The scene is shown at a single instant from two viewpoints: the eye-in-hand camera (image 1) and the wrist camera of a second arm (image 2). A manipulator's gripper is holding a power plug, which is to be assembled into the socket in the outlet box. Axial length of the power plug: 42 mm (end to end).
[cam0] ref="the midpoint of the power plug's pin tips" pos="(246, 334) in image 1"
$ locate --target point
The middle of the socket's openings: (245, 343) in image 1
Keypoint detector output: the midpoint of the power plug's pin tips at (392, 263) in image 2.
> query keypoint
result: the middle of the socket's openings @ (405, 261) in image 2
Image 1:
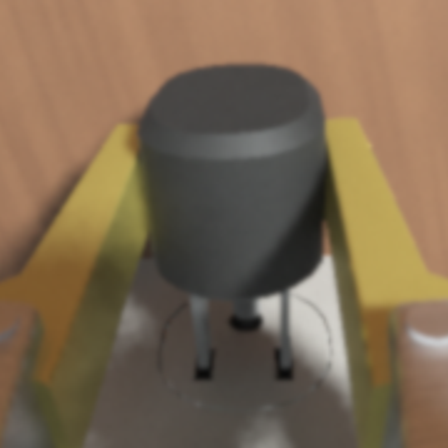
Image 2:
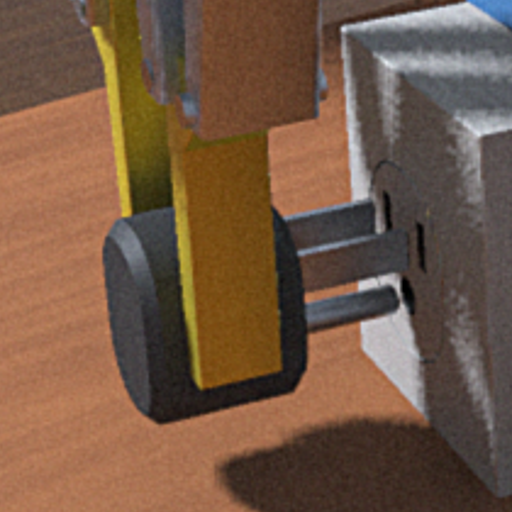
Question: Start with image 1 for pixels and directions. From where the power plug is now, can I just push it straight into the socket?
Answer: Yes. It's lined up and straight, so slide it straight in.
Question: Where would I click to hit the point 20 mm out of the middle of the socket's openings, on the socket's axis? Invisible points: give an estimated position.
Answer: (239, 246)
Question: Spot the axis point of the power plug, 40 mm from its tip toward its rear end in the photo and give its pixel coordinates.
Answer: (232, 111)
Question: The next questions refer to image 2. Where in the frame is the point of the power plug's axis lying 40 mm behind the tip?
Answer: (141, 321)
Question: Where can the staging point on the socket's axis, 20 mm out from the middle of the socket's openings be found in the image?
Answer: (282, 289)
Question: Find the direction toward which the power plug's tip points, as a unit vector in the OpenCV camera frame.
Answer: [0.94, -0.19, 0.30]
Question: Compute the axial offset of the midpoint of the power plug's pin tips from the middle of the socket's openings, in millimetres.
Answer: 2.1 mm
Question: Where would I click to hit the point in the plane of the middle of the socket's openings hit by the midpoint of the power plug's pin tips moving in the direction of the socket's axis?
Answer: (405, 260)
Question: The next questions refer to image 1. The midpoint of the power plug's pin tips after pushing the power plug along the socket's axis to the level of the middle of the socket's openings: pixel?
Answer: (246, 343)
